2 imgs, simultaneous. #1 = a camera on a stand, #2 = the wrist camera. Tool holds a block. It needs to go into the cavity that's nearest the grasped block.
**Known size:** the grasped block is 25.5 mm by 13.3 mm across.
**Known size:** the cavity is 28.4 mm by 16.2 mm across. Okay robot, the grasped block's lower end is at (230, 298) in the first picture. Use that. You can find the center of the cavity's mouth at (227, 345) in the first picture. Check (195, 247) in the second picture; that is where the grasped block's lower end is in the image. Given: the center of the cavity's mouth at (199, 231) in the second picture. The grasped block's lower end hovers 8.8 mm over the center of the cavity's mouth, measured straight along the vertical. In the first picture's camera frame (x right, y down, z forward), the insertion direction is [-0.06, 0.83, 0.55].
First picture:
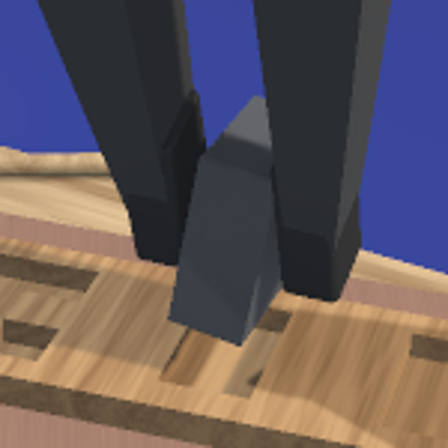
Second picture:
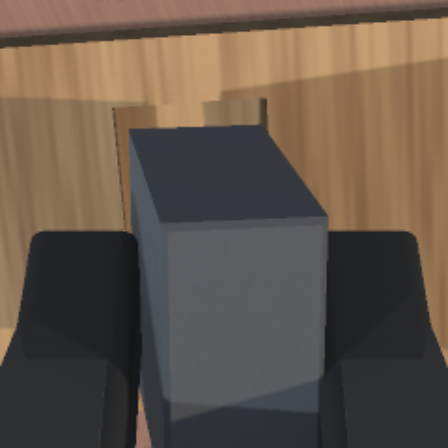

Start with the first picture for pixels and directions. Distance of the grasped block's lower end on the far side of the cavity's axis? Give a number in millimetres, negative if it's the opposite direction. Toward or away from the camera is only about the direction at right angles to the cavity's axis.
1.2
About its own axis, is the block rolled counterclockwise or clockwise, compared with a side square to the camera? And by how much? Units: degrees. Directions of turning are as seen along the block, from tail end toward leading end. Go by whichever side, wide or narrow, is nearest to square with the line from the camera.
Clockwise, 14 degrees
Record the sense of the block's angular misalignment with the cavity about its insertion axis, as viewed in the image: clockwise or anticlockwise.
clockwise
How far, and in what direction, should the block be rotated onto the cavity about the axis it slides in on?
4 degrees counterclockwise
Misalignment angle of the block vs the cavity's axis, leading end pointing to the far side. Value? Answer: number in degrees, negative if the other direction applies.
2
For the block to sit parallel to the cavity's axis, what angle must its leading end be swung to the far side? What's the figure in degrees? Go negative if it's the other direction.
-2
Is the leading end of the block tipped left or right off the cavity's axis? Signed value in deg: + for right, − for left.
-8
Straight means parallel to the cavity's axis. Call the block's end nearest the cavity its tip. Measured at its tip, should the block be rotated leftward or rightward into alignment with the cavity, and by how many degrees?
Rightward, 8°
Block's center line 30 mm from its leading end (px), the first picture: (263, 147)
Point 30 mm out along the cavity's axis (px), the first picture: (233, 192)
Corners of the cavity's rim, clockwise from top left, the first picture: (206, 296), (293, 312), (249, 398), (156, 380)
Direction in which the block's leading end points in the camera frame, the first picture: [-0.20, 0.79, 0.57]
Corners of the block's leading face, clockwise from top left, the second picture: (133, 132), (255, 128), (253, 353), (139, 359)
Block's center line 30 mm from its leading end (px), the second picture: (241, 362)
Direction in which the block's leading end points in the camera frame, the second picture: [-0.14, -0.36, 0.92]
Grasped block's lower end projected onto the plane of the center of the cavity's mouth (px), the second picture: (197, 220)
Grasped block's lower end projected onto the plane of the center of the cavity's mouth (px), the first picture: (228, 341)
